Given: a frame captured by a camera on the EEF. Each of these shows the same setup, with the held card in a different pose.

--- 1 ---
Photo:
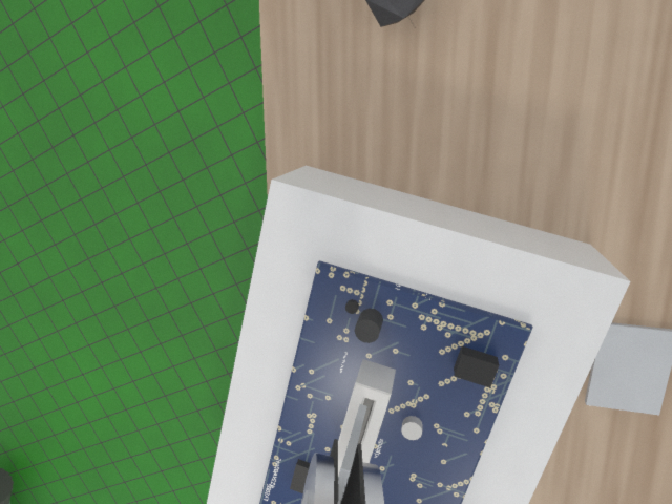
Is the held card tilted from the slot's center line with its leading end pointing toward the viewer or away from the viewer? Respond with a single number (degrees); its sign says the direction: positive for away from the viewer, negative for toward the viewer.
8.1
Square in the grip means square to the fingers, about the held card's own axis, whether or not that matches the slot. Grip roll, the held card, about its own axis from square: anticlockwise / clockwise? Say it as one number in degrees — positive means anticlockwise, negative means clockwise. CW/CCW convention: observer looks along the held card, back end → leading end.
-1.7
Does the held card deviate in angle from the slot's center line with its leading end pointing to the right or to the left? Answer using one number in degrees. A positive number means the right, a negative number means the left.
0.0
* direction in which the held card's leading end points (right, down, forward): [0.17, -0.13, 0.98]
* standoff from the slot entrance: 1.8 mm

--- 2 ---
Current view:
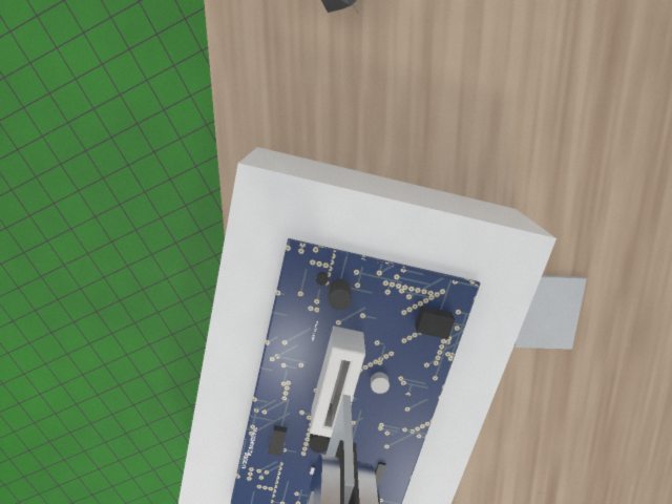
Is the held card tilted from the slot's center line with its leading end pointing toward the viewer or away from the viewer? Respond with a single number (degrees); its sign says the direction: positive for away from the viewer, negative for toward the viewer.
0.0
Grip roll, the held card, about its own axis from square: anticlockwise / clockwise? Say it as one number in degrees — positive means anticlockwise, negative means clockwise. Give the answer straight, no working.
0.0
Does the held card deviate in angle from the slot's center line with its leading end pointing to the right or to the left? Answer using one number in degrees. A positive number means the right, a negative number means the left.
0.0
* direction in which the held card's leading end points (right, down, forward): [0.00, -0.32, 0.95]
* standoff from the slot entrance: 16.3 mm
